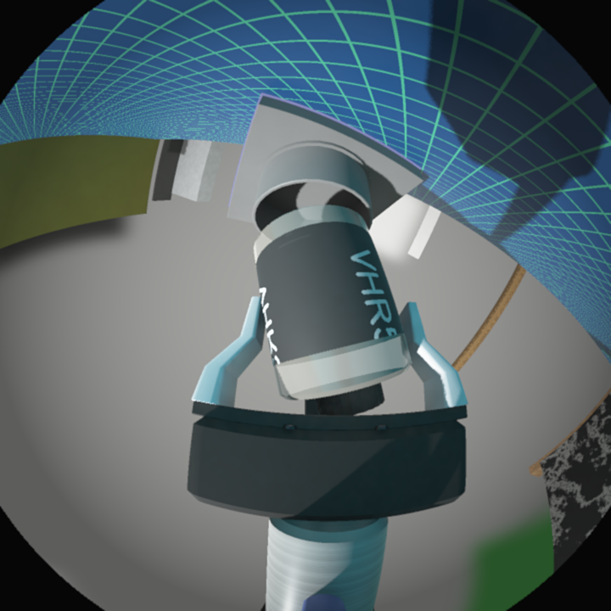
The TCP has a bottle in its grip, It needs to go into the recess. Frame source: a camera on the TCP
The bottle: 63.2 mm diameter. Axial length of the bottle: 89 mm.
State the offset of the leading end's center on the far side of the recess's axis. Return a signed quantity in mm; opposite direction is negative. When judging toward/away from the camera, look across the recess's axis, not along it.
3.5

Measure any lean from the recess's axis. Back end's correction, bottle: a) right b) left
b

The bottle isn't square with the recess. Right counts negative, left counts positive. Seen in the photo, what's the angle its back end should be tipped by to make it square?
14.9°

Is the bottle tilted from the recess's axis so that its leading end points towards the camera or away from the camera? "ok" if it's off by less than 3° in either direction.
ok

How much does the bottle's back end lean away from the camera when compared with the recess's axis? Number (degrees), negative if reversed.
-1.1
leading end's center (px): [310, 240]
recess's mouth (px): [312, 223]
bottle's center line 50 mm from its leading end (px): [333, 328]
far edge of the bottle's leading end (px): [309, 264]
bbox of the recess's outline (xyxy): [255, 182, 370, 250]
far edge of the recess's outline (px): [311, 250]
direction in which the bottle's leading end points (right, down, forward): [-0.21, -0.94, 0.28]
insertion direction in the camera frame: [0.04, -0.96, 0.26]
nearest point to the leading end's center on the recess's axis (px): [311, 237]
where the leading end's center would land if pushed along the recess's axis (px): [311, 226]
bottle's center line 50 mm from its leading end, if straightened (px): [306, 331]
